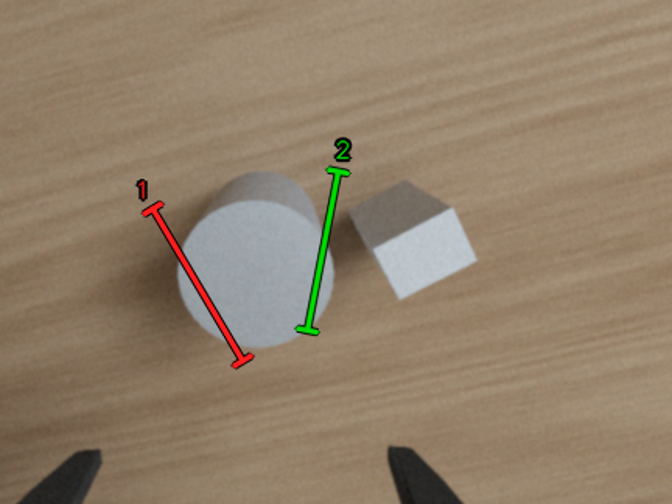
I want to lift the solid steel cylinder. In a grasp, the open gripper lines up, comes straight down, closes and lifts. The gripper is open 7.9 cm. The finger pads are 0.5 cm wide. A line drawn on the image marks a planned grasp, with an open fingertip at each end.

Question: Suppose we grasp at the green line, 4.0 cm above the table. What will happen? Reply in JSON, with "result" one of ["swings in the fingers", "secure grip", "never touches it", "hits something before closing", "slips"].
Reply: {"result": "slips"}
